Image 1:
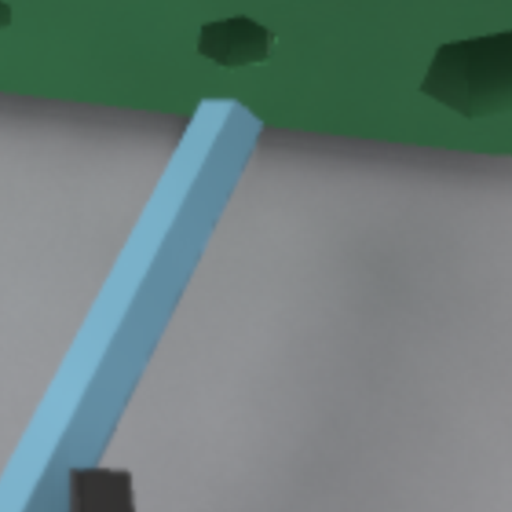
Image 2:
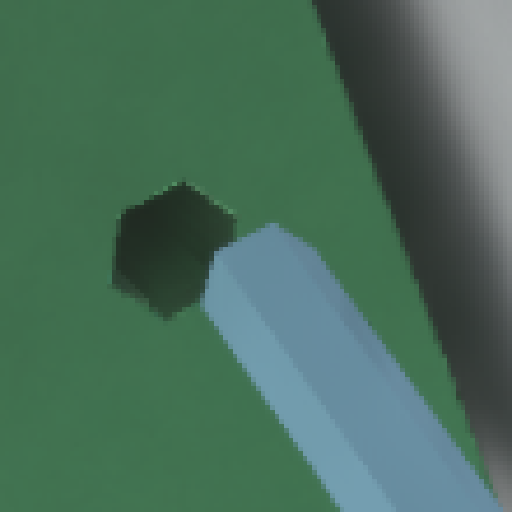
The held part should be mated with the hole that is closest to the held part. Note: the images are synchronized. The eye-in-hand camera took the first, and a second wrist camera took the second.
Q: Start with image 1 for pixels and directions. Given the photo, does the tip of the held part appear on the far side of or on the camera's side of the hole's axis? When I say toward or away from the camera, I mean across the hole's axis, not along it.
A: Far side
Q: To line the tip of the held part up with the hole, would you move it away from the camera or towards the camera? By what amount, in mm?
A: Towards, 2.5 mm
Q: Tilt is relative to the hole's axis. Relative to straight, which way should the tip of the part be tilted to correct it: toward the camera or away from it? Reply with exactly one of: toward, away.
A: toward
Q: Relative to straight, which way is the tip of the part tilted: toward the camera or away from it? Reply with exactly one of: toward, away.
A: away
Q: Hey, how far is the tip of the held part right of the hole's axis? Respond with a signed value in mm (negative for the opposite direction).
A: 0.0
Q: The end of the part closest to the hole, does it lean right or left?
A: It leans right.
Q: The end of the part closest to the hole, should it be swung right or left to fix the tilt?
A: It should be swung left.
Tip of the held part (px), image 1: (230, 120)
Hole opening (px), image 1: (235, 44)
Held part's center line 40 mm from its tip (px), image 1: (73, 426)
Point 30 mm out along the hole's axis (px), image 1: (221, 282)
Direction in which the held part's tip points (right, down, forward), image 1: [0.46, -0.72, 0.52]
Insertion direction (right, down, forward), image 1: [0.15, -0.82, 0.55]
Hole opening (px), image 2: (175, 251)
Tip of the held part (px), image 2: (254, 272)
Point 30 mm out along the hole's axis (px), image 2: (348, 419)
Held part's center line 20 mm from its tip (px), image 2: (396, 474)
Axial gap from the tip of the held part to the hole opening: 8.5 mm
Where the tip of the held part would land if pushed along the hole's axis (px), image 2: (208, 229)
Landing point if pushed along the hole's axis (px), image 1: (234, 59)
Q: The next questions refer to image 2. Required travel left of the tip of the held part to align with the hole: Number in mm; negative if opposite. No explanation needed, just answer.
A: 2.2
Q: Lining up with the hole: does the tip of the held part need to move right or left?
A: Left
